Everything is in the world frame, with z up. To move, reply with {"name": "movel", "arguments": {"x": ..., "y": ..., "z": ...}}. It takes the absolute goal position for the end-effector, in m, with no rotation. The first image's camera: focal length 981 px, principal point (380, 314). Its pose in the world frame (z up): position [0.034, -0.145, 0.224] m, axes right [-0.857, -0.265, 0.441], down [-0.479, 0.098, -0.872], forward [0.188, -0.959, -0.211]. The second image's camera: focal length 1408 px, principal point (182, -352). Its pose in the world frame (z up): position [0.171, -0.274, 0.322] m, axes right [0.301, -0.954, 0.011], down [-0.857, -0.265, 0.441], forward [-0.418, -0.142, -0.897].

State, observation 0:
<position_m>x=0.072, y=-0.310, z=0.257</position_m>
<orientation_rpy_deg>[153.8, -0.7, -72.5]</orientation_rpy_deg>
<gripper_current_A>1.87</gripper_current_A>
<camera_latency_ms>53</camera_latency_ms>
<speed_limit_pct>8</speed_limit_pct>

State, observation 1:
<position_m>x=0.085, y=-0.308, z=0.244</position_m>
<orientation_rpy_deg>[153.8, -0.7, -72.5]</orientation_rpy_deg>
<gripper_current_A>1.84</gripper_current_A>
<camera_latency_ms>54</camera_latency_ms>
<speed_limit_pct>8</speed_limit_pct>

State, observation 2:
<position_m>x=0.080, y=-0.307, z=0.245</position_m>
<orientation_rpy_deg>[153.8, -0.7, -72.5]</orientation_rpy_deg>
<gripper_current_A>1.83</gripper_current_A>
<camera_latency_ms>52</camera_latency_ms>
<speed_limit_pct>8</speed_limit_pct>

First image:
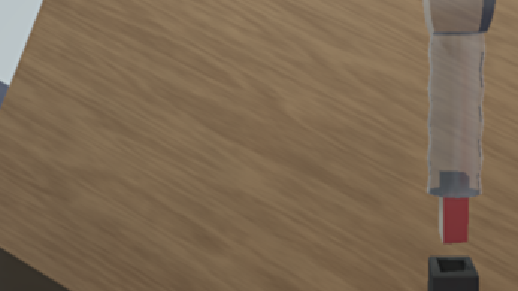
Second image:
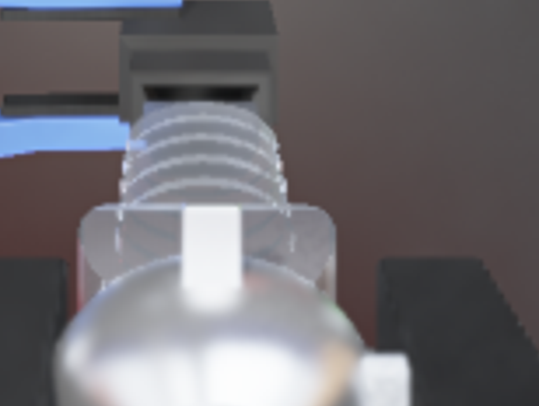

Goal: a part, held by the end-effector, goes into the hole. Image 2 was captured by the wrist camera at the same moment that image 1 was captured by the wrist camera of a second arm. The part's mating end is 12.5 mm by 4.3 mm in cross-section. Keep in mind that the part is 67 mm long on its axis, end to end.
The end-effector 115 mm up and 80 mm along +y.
{"name": "movel", "arguments": {"x": 0.080, "y": -0.227, "z": 0.360}}
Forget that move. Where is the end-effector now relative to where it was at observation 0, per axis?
x=0.008, y=0.003, z=-0.012
